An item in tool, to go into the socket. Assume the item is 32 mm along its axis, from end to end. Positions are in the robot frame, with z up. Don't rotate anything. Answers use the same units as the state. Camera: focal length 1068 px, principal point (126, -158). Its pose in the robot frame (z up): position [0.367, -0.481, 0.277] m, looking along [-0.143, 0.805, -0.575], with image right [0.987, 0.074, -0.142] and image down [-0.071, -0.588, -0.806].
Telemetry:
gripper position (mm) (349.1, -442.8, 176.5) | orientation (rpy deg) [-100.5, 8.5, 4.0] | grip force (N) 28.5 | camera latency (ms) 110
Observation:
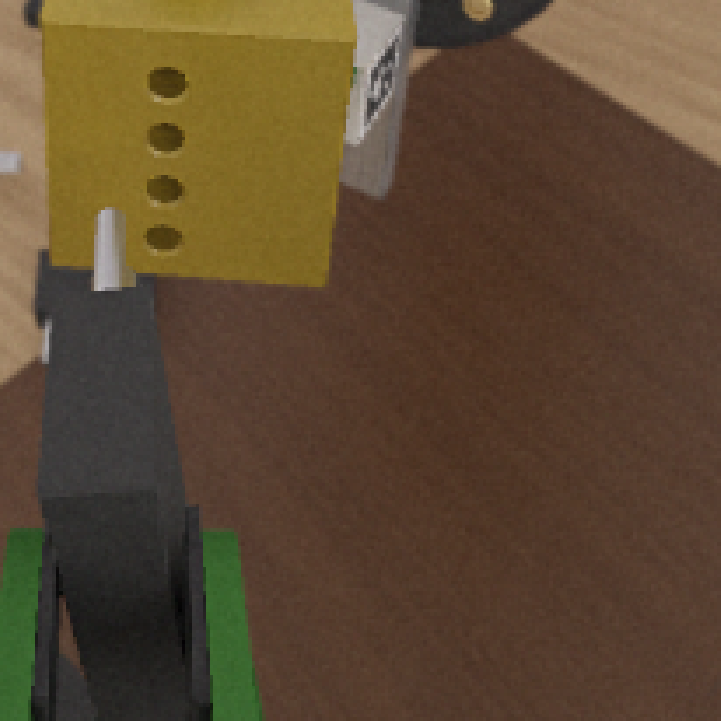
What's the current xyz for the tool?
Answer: (349.1, -442.8, 176.5)
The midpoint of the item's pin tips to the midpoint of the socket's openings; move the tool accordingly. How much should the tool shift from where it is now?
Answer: (4.1, 14.4, 4.2)
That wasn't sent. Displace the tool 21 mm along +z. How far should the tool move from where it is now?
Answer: (0.0, 0.0, 21.0)
